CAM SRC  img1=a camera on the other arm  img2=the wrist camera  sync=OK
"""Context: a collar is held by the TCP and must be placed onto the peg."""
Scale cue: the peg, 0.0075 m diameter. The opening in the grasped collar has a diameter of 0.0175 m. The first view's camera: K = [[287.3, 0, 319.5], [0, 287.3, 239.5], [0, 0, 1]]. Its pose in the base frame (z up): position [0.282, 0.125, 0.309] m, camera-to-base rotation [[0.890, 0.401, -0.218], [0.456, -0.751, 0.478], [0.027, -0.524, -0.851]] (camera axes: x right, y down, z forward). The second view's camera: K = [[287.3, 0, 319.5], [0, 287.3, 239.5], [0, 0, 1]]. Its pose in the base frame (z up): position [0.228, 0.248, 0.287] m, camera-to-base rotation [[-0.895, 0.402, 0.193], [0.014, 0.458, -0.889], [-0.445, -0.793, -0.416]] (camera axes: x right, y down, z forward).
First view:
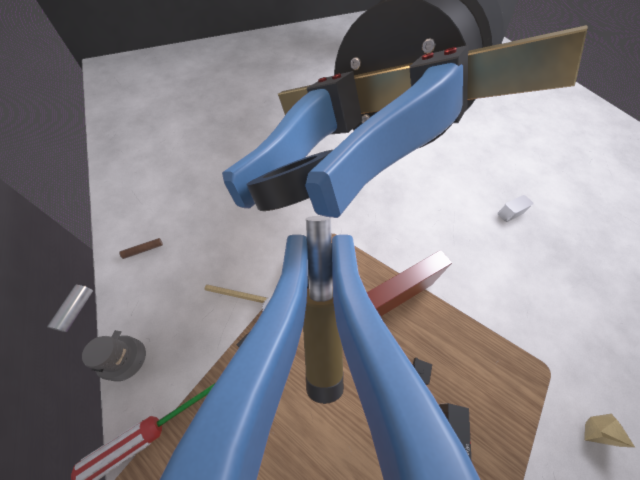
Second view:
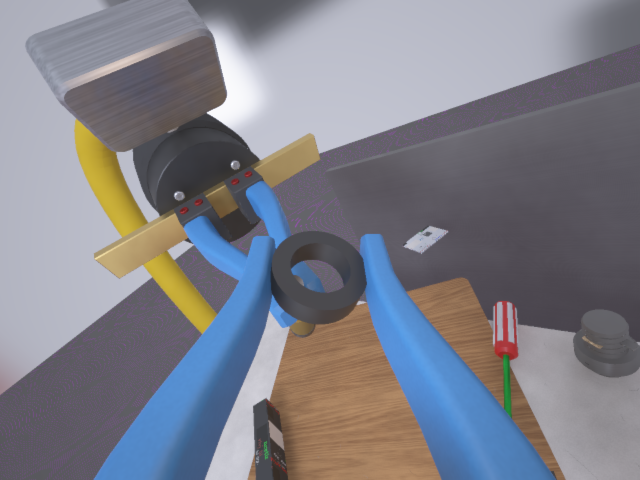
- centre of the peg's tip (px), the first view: (318, 218)
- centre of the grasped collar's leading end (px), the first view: (300, 192)
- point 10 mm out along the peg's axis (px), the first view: (317, 183)
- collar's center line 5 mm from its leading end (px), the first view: (294, 176)
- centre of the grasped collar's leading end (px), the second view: (315, 282)
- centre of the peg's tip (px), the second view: (292, 285)
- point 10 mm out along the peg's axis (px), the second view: (289, 274)
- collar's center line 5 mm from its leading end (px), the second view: (318, 272)
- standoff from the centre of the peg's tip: 0.0071 m
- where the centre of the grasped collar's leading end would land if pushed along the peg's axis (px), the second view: (316, 289)
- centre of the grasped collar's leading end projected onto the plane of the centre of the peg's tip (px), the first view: (301, 215)
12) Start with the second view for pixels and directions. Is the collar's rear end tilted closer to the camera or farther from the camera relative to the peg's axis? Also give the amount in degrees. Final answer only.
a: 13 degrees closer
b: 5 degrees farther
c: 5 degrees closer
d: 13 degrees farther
d
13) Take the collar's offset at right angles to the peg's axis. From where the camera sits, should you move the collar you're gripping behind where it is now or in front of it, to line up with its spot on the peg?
Behind
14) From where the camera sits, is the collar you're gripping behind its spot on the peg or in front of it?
In front
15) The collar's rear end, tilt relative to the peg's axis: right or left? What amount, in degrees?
14 degrees right
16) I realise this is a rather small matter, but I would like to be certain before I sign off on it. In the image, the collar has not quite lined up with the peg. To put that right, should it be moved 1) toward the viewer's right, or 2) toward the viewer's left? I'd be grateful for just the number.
2
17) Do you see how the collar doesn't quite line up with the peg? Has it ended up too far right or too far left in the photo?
It's ended up too far right.
